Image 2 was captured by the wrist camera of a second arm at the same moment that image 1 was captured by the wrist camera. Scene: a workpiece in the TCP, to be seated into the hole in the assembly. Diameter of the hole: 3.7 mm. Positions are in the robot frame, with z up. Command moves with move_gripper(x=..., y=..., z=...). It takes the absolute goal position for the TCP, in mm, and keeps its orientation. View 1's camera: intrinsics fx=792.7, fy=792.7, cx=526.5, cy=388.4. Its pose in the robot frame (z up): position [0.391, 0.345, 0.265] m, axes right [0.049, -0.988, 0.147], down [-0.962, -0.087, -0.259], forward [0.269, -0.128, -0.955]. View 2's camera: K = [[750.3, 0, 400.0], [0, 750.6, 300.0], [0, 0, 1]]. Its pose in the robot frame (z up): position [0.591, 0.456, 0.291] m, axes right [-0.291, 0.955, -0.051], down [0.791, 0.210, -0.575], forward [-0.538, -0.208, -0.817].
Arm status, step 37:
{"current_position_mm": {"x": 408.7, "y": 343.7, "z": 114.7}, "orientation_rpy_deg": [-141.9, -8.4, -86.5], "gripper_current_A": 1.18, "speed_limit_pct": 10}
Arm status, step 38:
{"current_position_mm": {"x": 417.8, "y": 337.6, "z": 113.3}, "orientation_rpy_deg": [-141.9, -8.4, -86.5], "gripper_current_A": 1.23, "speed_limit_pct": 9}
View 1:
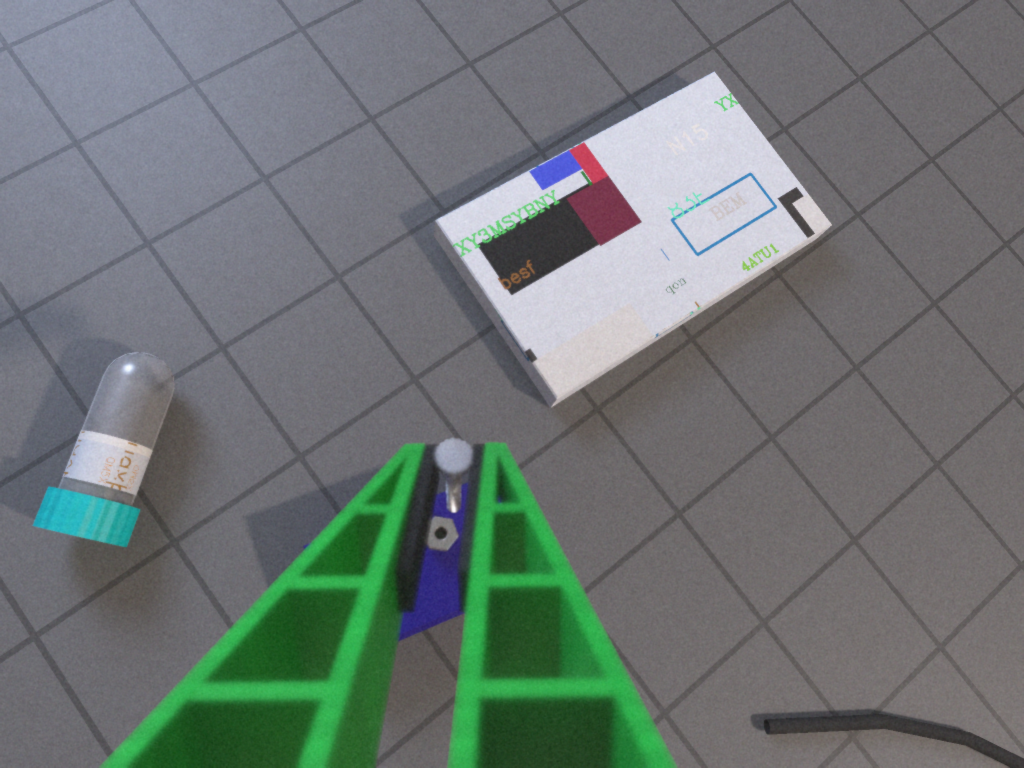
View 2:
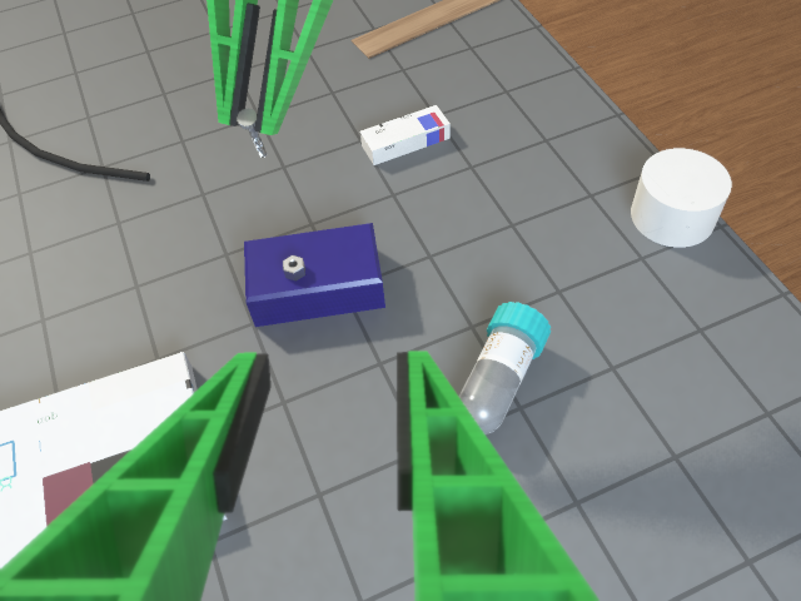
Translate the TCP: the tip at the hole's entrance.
move_gripper(x=417.7, y=337.5, z=46.6)
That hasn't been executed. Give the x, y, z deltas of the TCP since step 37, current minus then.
{"x": 9.1, "y": -6.1, "z": -1.4}
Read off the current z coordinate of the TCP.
113.3 mm
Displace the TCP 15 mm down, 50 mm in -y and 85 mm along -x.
move_gripper(x=332.8, y=287.6, z=98.3)
